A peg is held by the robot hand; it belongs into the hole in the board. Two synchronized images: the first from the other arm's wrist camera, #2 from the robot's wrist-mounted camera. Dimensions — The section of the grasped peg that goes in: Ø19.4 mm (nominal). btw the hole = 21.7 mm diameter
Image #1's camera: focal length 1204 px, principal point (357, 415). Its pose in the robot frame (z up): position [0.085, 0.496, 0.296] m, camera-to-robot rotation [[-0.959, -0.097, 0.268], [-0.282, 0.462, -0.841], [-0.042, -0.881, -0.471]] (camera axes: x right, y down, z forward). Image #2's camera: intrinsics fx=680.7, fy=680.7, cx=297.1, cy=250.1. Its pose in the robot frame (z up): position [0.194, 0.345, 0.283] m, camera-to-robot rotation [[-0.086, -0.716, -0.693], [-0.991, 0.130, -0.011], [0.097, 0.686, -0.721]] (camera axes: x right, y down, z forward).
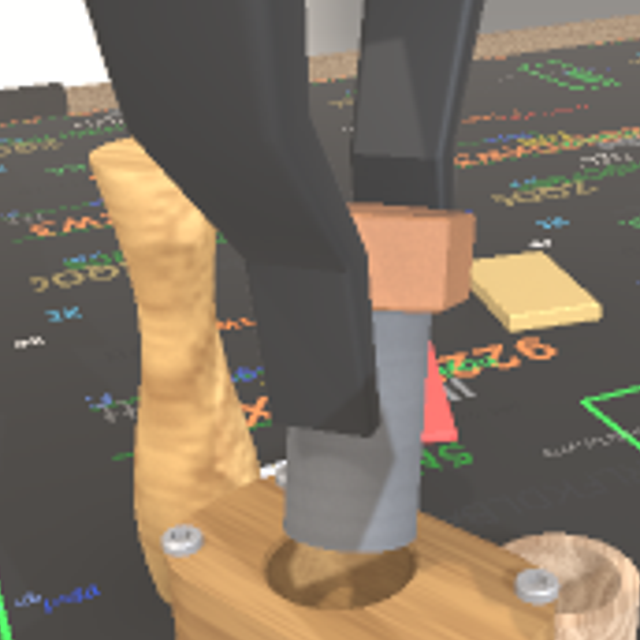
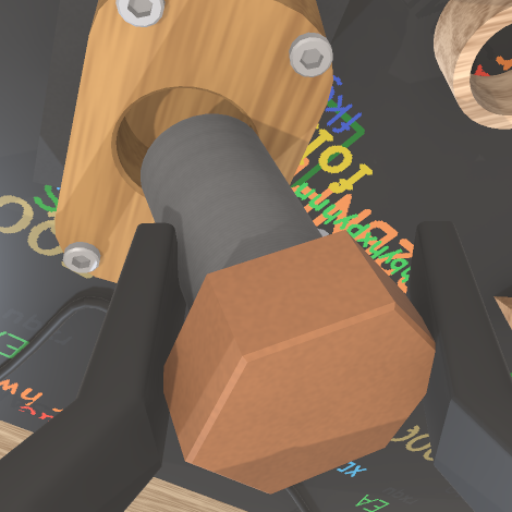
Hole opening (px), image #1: (340, 561)
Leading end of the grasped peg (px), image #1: (349, 530)
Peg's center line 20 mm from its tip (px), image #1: (357, 395)
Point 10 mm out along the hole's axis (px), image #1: (336, 503)
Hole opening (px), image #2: (187, 152)
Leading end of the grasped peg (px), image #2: (204, 170)
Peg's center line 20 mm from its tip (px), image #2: (246, 254)
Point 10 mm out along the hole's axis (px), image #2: (186, 192)
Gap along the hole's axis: 4.0 mm
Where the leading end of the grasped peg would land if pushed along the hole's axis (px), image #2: (204, 154)
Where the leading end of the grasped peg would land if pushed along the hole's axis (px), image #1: (351, 553)
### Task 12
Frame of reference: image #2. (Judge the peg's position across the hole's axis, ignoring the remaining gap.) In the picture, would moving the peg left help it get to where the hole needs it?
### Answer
Yes
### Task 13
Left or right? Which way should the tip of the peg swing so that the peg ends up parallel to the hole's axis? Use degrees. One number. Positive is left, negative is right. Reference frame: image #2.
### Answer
-16.3
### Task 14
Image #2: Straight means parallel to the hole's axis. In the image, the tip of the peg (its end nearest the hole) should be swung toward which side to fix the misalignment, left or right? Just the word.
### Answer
right
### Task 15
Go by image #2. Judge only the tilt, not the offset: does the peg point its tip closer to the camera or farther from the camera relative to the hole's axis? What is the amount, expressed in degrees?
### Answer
2.3 degrees farther
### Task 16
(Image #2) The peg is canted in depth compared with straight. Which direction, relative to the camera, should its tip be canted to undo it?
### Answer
Toward the camera
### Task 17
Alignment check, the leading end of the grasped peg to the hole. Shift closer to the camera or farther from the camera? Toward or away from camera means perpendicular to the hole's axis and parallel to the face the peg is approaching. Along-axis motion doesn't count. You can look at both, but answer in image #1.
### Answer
Closer
